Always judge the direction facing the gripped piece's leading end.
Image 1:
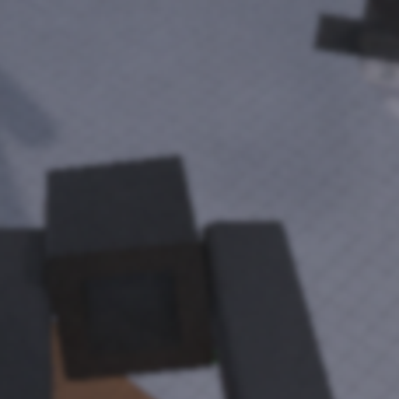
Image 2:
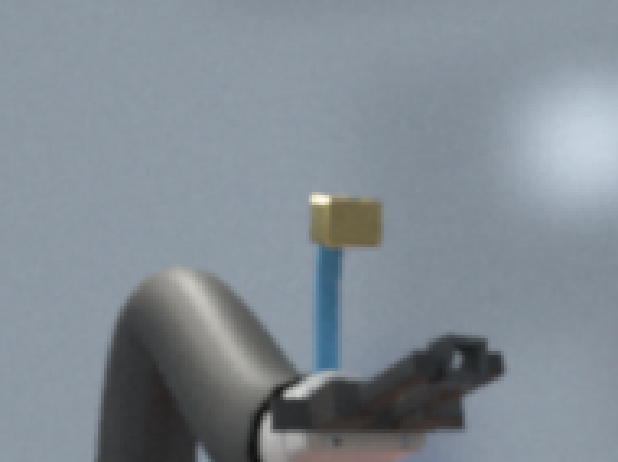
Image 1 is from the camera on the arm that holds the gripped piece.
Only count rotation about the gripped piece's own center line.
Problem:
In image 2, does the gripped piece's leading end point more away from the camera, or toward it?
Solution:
toward

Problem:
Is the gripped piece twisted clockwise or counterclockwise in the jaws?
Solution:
clockwise

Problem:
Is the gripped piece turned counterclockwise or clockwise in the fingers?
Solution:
clockwise
